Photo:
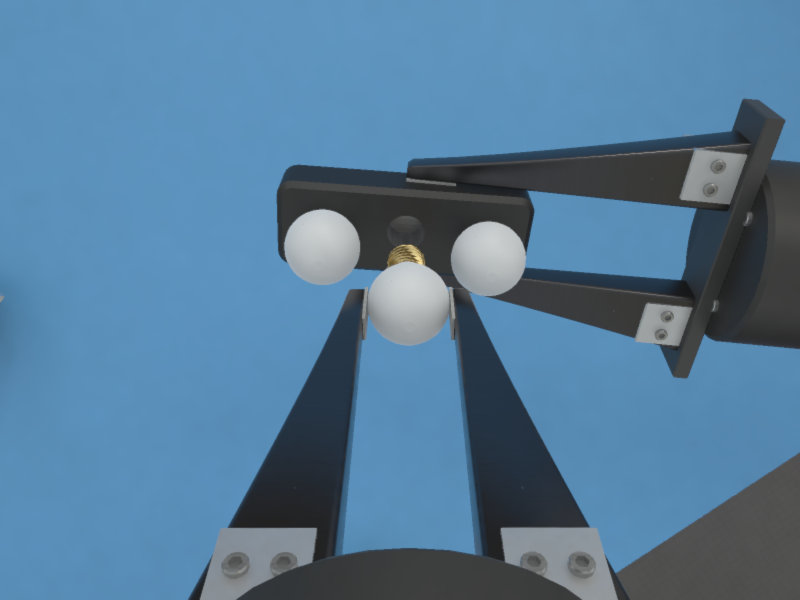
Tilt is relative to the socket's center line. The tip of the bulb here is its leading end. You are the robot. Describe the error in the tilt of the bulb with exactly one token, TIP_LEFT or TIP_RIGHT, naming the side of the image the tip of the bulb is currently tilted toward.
TIP_LEFT
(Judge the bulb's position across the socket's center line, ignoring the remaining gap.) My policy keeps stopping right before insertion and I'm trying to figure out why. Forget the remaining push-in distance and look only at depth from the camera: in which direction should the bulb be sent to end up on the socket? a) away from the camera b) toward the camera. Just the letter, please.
b
